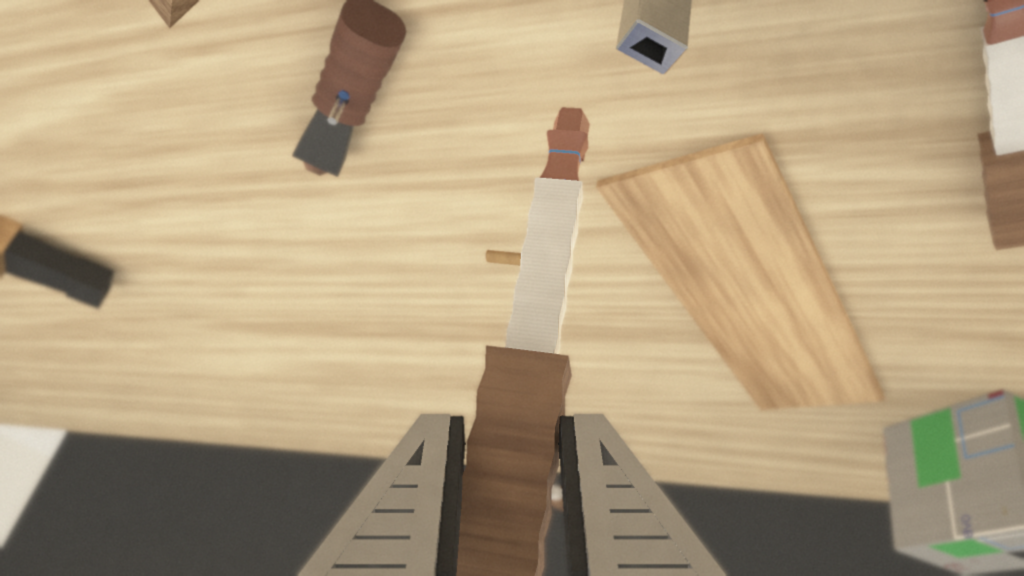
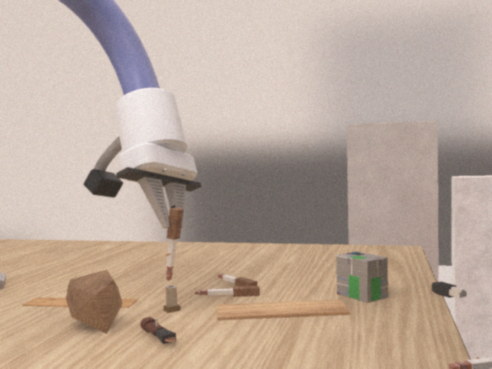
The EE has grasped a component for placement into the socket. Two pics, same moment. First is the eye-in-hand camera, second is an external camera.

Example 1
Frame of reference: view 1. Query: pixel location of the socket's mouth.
(651, 49)
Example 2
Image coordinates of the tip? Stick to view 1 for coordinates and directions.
(572, 112)
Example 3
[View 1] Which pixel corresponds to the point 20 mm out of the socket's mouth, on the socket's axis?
(641, 127)
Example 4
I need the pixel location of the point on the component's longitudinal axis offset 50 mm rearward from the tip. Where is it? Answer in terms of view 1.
(527, 376)
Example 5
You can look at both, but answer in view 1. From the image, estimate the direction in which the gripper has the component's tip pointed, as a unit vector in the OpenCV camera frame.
[0.17, -0.91, 0.39]
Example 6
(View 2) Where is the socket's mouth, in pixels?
(171, 286)
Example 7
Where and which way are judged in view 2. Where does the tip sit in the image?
(168, 279)
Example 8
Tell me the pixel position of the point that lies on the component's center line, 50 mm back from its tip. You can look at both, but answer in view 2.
(173, 235)
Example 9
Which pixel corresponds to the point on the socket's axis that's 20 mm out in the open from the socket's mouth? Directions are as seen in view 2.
(170, 269)
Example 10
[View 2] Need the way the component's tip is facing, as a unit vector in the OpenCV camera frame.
[-0.13, 0.98, 0.13]
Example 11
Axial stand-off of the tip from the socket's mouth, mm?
11.2 mm
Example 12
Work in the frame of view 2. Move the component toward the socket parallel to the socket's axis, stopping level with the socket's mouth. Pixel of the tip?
(169, 289)
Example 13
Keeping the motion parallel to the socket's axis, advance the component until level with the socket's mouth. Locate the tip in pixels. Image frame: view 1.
(580, 71)
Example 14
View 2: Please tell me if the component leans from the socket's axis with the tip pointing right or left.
Left
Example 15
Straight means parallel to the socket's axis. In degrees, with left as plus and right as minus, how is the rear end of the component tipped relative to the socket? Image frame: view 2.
-8°
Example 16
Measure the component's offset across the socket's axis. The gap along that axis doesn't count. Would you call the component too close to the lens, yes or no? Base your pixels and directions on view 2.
Yes
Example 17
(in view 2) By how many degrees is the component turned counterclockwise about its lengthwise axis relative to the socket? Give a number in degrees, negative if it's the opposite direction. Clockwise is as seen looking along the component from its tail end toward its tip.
30
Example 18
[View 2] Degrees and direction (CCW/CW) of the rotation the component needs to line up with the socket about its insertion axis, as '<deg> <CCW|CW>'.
30 CW
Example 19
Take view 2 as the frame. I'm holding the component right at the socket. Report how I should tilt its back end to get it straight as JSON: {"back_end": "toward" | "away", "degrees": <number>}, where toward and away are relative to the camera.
{"back_end": "away", "degrees": 6}
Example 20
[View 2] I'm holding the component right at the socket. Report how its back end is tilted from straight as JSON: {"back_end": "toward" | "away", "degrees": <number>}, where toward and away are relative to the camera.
{"back_end": "toward", "degrees": 6}
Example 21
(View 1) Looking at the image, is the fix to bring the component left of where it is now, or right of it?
The fix is to bring it right.
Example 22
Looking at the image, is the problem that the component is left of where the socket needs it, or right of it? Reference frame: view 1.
It's left of it.
